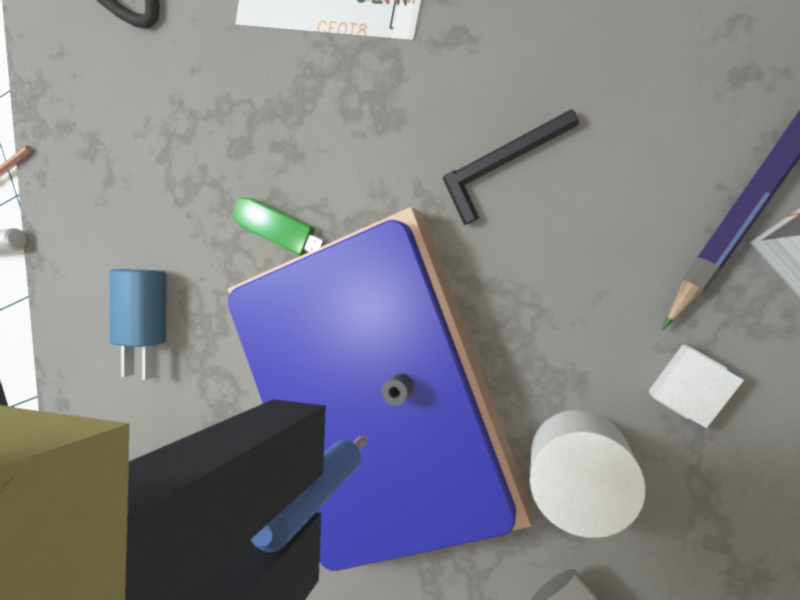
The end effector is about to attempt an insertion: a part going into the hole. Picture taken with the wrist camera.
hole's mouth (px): (394, 392)
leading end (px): (366, 436)
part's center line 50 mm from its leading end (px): (267, 528)
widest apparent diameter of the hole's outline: 12 px
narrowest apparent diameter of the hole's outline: 11 px
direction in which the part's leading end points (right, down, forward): [0.25, -0.02, 0.97]
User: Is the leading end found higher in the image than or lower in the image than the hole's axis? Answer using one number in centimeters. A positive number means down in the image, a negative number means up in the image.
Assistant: 0.05
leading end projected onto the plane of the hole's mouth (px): (410, 395)
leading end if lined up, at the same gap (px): (345, 432)
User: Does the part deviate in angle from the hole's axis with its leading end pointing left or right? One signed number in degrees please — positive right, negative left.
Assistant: -2
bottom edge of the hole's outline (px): (394, 398)
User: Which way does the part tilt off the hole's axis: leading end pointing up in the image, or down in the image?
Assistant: down
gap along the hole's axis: 4.37 cm
